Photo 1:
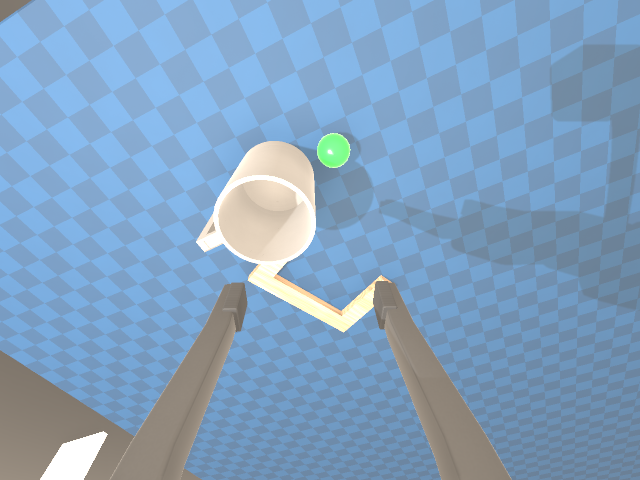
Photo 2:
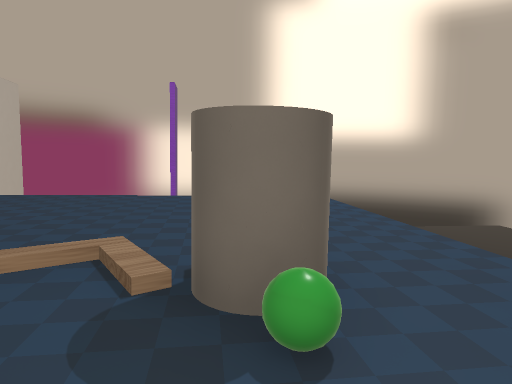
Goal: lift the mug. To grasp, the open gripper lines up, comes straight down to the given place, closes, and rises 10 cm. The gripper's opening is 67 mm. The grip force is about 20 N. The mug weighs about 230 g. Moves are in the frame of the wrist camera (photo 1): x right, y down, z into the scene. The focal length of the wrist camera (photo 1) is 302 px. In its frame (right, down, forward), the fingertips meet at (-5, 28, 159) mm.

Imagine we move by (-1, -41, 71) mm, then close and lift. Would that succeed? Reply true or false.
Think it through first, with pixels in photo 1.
Open fingertips: (267, 223) and (355, 222)
Their height above the table: 101 mm
Way in: clear.
Between the pads: nothing. They close 3 mm short of it.
Answer: false

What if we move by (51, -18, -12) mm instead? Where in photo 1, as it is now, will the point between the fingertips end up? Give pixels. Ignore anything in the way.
(414, 259)

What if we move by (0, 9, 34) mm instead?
(312, 297)
